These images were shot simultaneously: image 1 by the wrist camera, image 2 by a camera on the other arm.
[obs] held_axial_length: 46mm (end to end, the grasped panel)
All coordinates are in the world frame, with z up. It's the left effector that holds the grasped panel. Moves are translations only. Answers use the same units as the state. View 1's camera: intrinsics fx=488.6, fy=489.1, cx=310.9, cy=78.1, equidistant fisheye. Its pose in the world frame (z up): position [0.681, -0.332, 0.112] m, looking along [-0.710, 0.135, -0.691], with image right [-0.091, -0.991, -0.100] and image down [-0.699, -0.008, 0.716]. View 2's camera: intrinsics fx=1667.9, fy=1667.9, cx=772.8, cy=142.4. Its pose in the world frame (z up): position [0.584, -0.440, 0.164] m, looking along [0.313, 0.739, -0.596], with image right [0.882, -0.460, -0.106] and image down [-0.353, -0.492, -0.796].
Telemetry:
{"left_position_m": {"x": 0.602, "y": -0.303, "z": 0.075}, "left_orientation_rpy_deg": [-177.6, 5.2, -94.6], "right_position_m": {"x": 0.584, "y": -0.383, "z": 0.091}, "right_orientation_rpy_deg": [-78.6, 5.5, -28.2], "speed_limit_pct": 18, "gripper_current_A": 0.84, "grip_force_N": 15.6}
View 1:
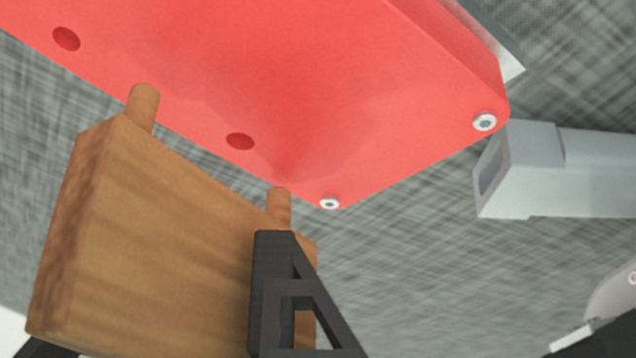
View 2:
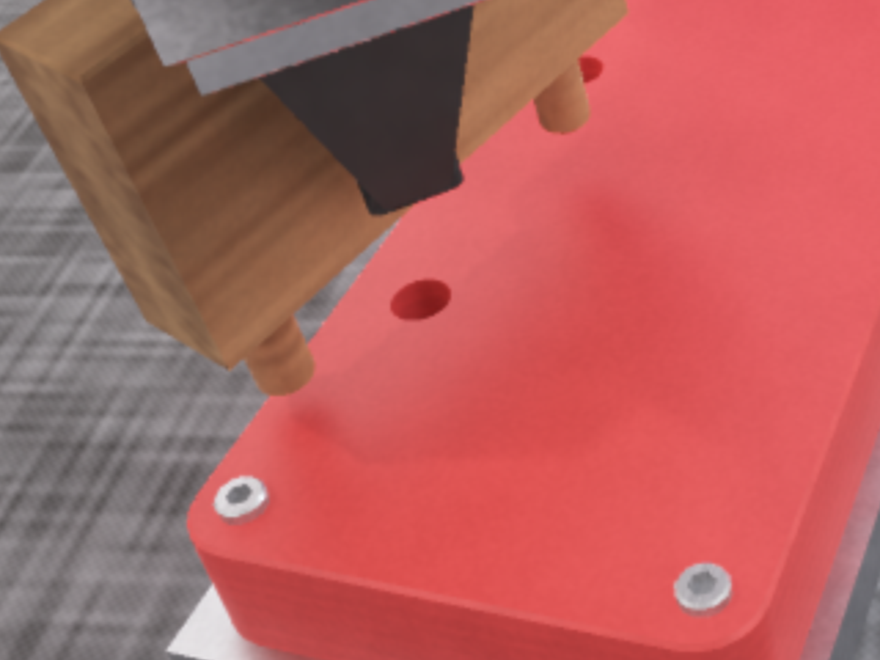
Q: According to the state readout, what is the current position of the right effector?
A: {"x": 0.584, "y": -0.383, "z": 0.091}

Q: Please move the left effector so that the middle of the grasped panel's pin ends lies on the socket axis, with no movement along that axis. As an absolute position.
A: {"x": 0.613, "y": -0.291, "z": 0.075}
